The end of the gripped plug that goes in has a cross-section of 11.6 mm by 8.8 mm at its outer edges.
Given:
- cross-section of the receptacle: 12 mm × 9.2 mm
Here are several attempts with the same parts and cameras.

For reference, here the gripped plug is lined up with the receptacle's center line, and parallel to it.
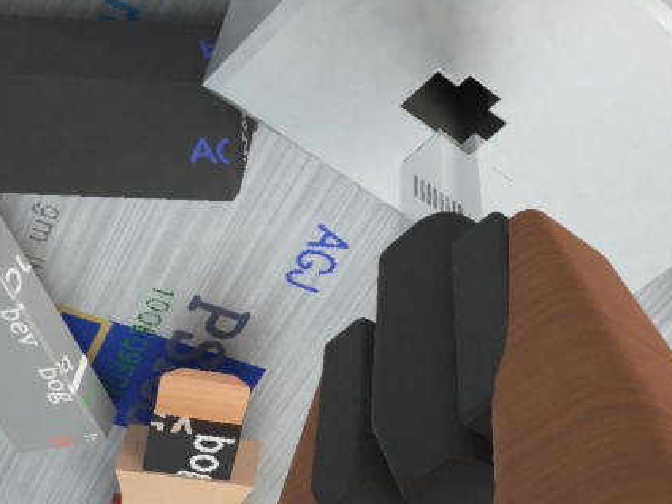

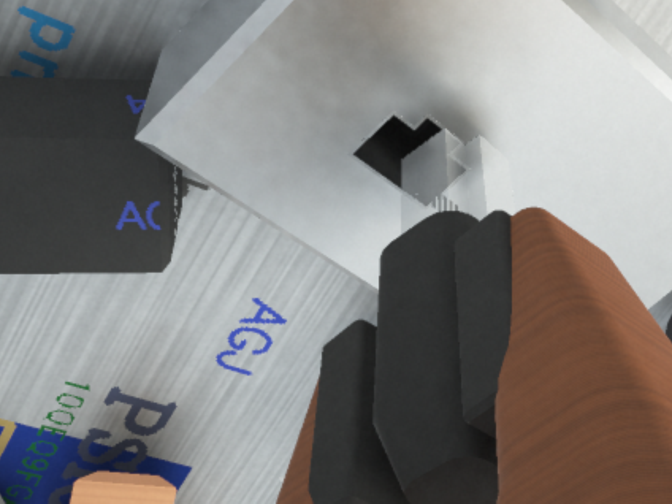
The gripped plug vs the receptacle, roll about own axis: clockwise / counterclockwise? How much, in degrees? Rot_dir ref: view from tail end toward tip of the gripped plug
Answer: 2.8° clockwise
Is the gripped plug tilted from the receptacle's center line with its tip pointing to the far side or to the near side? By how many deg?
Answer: 4.1° to the near side
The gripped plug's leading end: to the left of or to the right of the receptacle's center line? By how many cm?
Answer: 0.5 cm right
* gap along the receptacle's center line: 0.3 cm
